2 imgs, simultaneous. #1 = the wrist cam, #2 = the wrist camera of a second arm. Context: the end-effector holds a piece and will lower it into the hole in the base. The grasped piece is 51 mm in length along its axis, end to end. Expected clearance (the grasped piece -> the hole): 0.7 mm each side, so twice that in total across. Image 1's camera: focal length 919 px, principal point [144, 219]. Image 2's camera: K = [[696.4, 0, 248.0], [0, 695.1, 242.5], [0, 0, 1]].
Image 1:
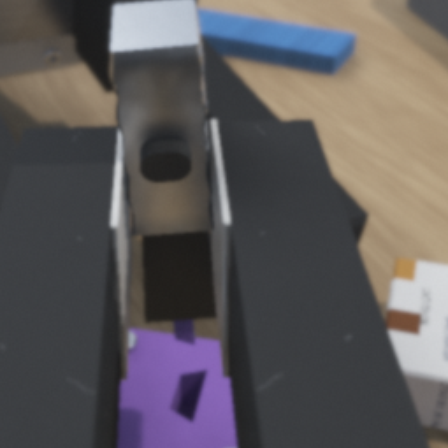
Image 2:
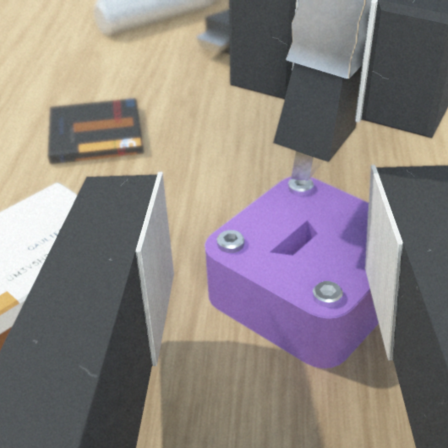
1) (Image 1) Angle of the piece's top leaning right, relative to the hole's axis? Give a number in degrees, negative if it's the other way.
-5
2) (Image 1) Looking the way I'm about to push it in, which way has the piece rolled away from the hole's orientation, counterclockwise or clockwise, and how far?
Counterclockwise, 13°.
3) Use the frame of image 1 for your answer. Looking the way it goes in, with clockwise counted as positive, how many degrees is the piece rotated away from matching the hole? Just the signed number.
-13
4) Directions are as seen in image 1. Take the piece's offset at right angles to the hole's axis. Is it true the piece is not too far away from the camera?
Yes
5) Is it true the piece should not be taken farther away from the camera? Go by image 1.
No
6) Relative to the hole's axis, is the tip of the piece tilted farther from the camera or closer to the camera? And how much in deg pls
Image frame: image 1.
6 degrees farther
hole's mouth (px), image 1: [187, 393]
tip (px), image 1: [184, 322]
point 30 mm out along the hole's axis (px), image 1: [190, 245]
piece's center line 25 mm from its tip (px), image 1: [171, 194]
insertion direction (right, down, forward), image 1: [0.01, 0.85, 0.53]
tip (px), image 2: [309, 169]
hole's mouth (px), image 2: [297, 240]
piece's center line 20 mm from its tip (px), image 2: [327, 74]
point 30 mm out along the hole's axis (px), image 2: [303, 115]
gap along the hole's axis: 17.0 mm
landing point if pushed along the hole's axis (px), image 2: [305, 235]
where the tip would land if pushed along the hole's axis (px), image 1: [182, 402]
